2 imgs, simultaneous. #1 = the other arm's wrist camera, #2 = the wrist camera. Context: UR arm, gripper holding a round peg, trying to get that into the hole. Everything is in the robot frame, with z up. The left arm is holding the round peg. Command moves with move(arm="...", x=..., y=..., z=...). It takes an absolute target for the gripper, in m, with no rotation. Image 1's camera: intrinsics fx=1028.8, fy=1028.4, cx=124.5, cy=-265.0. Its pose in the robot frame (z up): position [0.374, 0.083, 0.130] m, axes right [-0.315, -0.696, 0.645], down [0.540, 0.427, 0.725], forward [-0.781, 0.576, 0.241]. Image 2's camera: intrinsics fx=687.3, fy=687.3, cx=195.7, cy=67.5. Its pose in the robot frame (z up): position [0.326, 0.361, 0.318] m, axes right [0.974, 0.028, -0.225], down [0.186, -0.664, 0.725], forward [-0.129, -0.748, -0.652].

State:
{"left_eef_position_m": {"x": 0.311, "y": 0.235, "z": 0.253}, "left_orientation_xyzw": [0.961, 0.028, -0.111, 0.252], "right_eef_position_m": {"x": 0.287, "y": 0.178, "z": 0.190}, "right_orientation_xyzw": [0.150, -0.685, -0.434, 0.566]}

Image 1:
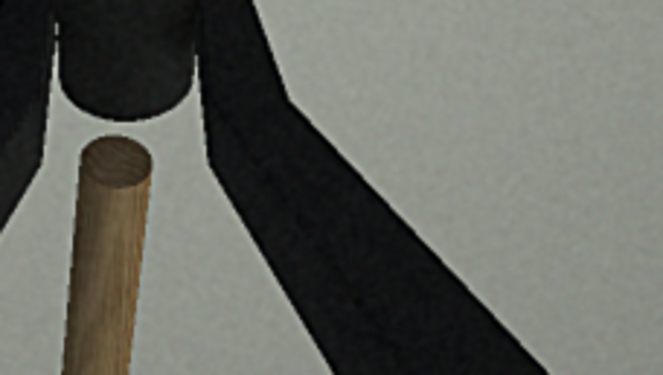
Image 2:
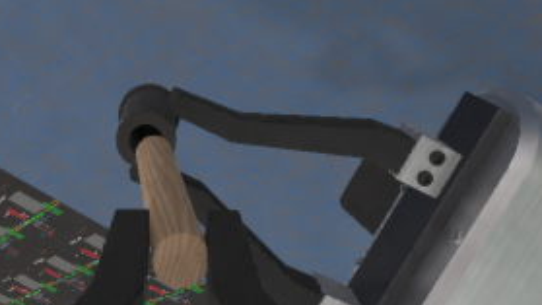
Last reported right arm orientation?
[0.150, -0.685, -0.434, 0.566]
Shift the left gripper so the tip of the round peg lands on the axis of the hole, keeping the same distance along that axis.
move(arm="left", x=0.308, y=0.235, z=0.254)
